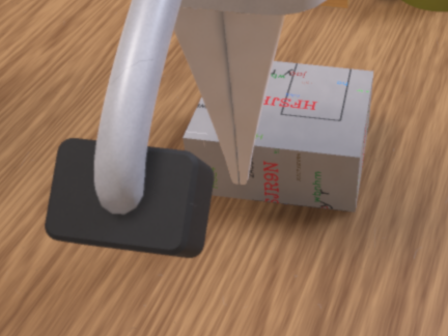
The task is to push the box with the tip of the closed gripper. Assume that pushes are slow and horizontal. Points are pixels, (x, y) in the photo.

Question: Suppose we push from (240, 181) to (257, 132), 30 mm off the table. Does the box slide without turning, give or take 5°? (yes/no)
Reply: no
